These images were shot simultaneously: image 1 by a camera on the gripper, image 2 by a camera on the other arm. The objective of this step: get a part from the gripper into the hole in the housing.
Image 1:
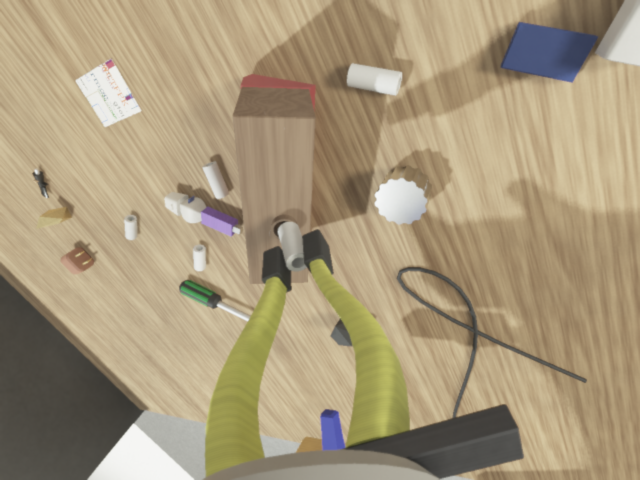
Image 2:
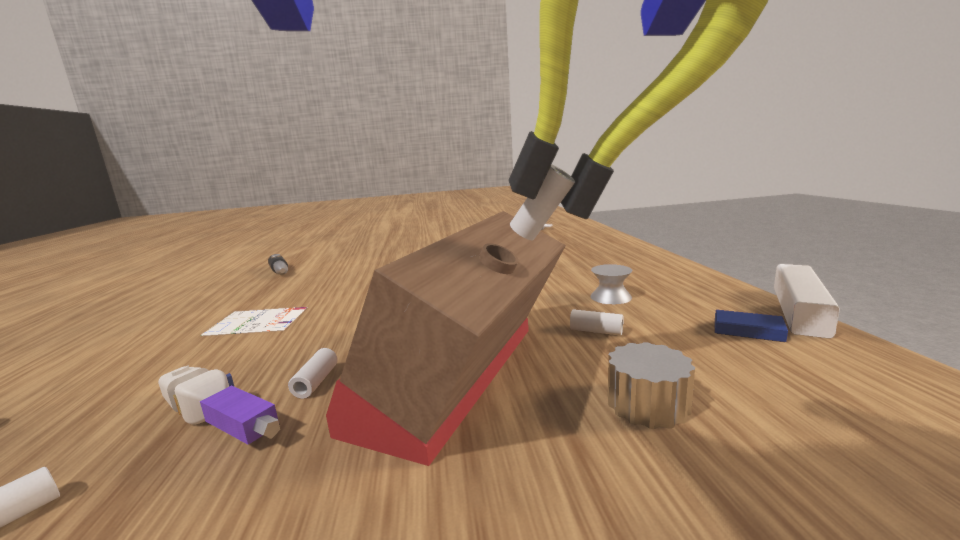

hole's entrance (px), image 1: x=284, y=230
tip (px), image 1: x=288, y=230
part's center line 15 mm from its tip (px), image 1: x=293, y=247
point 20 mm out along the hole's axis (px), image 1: x=284, y=252
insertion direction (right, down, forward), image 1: [-0.09, -0.62, 0.78]
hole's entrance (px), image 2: x=500, y=253
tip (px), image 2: x=522, y=231
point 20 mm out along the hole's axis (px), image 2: x=522, y=208
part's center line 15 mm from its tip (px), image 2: x=543, y=199
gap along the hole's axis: 9.9 mm
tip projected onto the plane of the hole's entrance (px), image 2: x=512, y=252
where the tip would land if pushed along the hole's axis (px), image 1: x=288, y=220
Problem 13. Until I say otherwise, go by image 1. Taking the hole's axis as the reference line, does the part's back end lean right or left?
right
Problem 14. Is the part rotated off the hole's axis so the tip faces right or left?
left
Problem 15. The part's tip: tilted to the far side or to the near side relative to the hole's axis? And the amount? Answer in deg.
2° to the far side
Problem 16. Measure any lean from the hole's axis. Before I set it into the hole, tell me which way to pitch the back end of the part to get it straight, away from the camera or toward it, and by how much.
Away from the camera by 2°
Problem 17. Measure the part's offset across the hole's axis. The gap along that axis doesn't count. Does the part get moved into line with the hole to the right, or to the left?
left
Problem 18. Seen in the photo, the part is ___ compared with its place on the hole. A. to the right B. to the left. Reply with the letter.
A
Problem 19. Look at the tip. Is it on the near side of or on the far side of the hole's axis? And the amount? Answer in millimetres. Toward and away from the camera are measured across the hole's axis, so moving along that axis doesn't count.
6.9 mm to the near side
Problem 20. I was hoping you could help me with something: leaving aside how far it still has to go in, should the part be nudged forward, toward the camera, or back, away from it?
back
